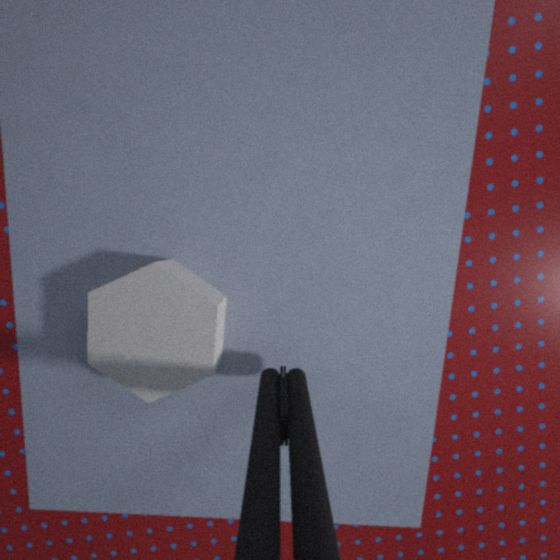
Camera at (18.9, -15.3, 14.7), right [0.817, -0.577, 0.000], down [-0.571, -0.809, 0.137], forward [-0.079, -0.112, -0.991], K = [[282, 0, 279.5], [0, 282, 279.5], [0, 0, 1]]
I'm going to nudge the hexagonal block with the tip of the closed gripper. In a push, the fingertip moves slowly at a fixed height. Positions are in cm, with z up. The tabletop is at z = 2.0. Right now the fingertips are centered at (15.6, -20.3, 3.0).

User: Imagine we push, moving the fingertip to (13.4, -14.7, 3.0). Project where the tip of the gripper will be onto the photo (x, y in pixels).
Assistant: (164, 303)

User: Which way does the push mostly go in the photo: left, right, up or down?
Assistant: left

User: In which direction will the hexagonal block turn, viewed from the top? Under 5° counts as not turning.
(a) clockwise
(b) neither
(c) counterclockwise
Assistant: c
